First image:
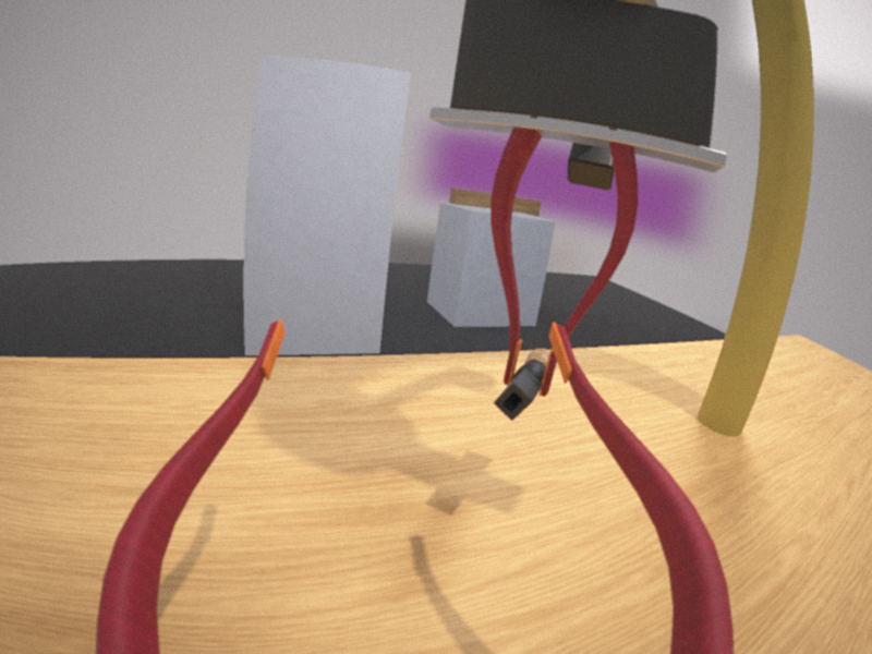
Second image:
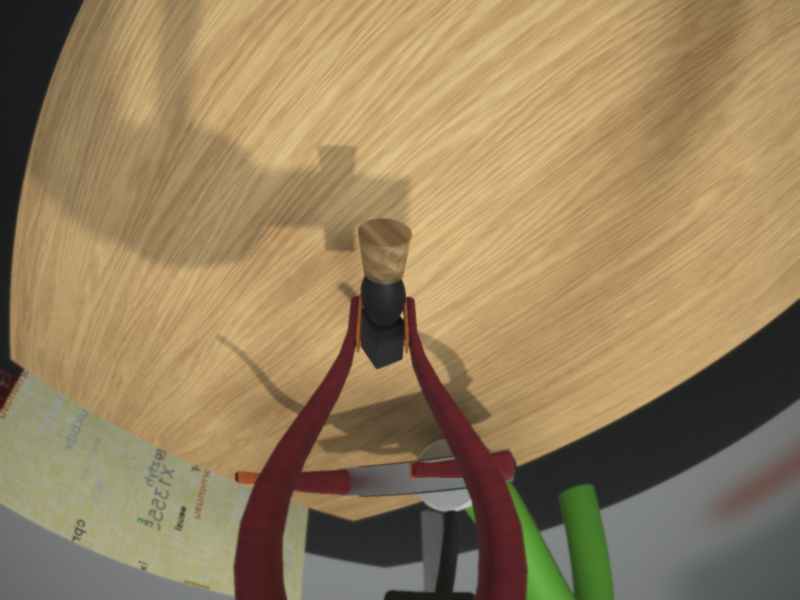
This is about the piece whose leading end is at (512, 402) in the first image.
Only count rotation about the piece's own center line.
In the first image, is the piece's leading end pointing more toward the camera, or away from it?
toward
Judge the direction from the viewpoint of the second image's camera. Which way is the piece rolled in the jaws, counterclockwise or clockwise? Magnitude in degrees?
counterclockwise, 29 deg
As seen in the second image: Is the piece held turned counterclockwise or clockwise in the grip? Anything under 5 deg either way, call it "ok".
counterclockwise
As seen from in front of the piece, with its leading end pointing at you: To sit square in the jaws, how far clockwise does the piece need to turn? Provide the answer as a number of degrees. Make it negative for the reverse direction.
-29
